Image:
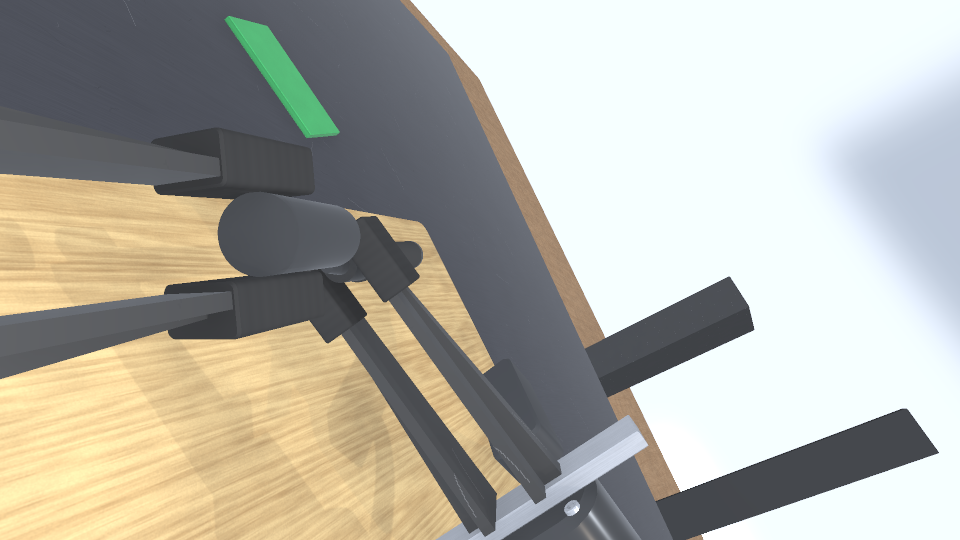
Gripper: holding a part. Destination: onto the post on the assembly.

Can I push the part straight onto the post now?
Not yet. Shift the part 8.8 mm toward the bottom of the picture and 4.7 mm further from the camera. Then slide it straight on.
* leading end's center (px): x=330, y=236
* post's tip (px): x=326, y=267
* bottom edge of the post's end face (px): x=327, y=273
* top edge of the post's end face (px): x=326, y=260
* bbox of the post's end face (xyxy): [320, 260, 333, 273]
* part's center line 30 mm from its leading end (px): x=278, y=234
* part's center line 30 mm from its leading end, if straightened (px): x=278, y=235
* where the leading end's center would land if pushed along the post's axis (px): x=339, y=236
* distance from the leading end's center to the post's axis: 9.9 mm
